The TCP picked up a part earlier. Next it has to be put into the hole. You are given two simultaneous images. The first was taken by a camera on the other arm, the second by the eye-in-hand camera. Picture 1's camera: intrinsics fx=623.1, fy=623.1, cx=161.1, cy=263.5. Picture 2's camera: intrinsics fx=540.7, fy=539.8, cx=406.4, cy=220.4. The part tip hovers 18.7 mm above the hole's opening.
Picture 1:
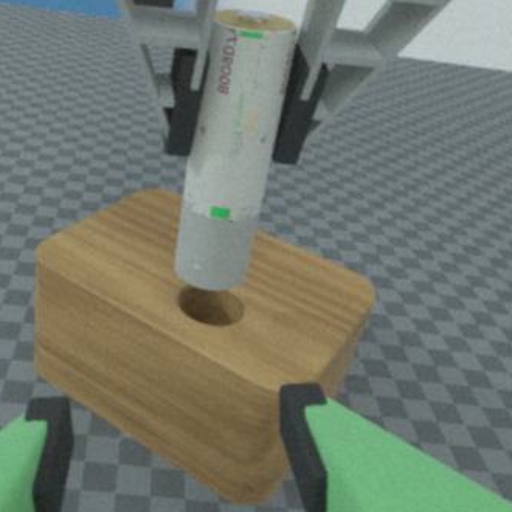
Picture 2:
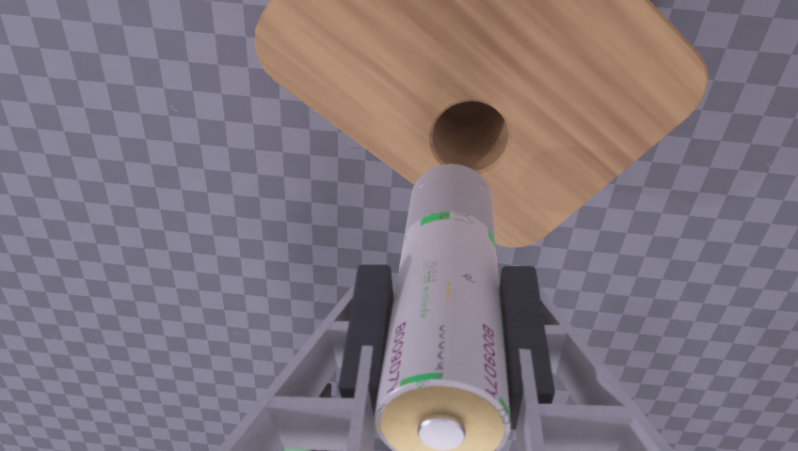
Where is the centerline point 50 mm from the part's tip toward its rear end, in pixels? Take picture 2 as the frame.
[445, 335]
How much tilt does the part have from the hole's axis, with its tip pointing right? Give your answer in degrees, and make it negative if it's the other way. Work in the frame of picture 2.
2
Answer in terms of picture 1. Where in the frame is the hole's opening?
[212, 302]
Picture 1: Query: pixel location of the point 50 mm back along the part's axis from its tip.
[238, 104]
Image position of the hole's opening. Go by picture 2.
[470, 138]
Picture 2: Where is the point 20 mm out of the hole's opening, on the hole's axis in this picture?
[473, 171]
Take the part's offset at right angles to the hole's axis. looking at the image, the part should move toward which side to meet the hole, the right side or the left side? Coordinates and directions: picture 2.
the right side
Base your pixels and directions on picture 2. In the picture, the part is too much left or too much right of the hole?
Too much left
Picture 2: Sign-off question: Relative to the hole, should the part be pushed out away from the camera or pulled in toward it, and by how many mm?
In toward the camera, 8.5 mm
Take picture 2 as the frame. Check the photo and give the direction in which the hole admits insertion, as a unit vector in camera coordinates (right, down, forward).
[0.06, -0.54, 0.84]
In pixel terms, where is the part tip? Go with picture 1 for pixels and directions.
[209, 270]
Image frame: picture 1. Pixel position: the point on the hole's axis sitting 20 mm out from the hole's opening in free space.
[223, 250]
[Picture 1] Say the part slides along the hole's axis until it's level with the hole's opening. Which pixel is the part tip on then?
[199, 319]
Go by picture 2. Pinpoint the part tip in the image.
[451, 199]
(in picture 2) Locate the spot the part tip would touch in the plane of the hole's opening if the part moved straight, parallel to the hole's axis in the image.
[450, 166]
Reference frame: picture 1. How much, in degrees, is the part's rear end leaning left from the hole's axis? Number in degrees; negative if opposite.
1
